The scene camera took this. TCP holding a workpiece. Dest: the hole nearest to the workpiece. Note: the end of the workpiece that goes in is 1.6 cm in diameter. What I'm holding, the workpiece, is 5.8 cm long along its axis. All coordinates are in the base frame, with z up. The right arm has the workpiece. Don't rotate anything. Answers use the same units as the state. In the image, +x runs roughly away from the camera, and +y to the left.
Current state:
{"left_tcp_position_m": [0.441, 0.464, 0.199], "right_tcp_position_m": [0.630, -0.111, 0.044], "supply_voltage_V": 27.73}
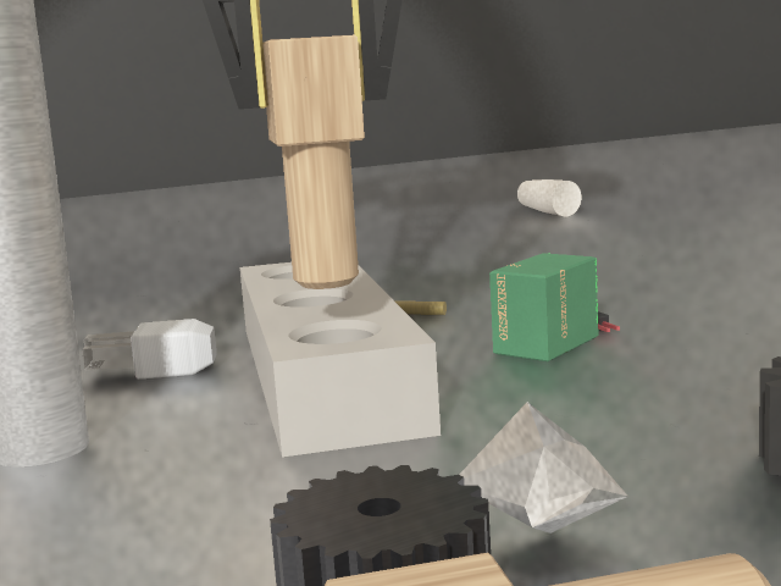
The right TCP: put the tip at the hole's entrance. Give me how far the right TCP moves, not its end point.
[0.001, -0.001, -0.012]

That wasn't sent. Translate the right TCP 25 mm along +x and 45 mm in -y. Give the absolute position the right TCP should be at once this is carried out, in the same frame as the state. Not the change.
[0.655, -0.156, 0.044]
